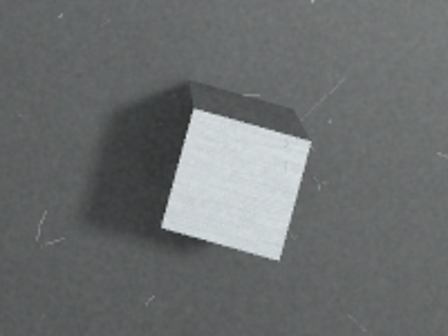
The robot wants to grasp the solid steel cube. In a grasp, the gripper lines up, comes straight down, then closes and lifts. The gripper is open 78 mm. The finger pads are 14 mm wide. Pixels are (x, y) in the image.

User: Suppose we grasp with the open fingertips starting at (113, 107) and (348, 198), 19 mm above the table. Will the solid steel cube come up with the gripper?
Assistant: Yes.
